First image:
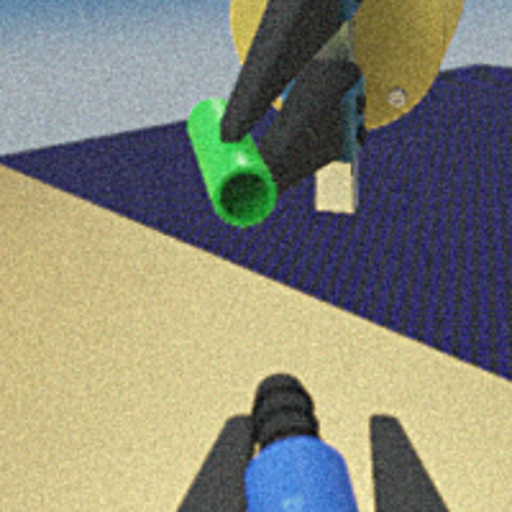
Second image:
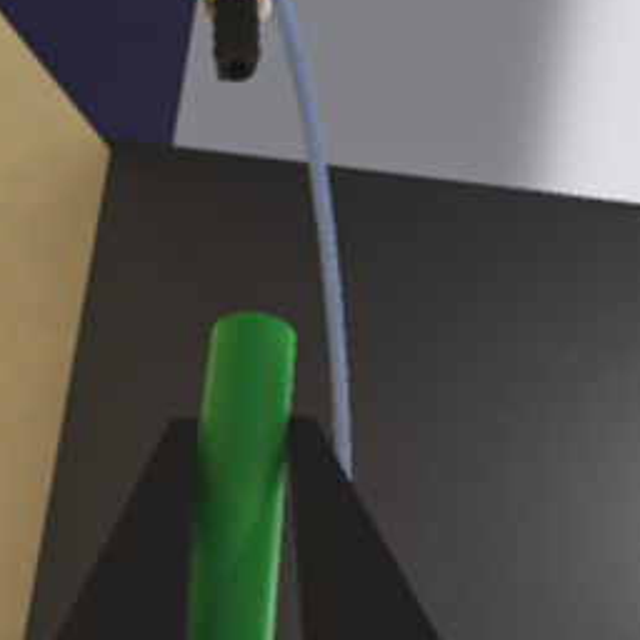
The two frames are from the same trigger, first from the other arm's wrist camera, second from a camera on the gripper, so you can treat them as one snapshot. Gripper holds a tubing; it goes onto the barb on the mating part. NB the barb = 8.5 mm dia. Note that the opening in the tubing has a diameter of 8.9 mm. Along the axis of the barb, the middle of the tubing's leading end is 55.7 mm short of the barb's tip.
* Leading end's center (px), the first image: (245, 196)
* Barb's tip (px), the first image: (279, 392)
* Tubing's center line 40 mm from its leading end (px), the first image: (218, 132)
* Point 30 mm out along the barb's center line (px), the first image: (256, 279)
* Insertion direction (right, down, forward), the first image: [0.15, 0.51, -0.85]
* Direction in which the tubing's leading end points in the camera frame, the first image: [0.20, 0.41, -0.89]
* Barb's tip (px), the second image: (236, 68)
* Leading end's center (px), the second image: (253, 333)
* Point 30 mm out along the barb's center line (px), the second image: (239, 198)
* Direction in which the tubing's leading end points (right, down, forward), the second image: [0.09, -0.82, 0.56]
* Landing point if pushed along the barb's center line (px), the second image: (246, 64)
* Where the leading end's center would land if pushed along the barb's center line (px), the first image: (284, 381)

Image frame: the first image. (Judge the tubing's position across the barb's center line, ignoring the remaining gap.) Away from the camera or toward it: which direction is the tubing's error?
Toward the camera.

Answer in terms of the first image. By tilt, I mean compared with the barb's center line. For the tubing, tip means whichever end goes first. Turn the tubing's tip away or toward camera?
away

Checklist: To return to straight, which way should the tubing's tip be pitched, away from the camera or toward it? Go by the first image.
The tip should be pitched 6° away from the camera.

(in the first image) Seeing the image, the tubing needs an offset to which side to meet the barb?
The left

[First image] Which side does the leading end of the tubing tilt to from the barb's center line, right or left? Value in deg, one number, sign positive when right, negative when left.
+4

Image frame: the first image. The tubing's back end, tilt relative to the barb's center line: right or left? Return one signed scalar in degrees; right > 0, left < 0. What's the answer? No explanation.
-4
